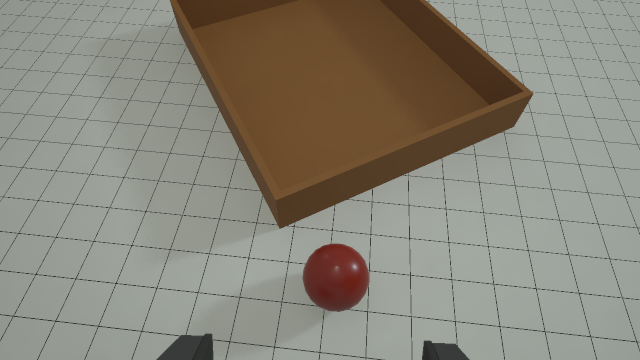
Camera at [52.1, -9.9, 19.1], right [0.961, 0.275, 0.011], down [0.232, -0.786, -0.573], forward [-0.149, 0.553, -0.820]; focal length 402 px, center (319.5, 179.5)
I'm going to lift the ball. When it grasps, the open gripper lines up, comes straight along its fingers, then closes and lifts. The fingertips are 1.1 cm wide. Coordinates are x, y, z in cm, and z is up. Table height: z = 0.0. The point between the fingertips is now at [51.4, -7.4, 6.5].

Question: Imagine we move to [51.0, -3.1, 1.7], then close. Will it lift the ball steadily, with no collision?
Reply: Yes.

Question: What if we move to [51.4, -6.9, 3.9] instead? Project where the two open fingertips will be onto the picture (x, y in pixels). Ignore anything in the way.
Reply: [234, 352] and [407, 358]

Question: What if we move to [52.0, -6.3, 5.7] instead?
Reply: [249, 326] and [438, 332]
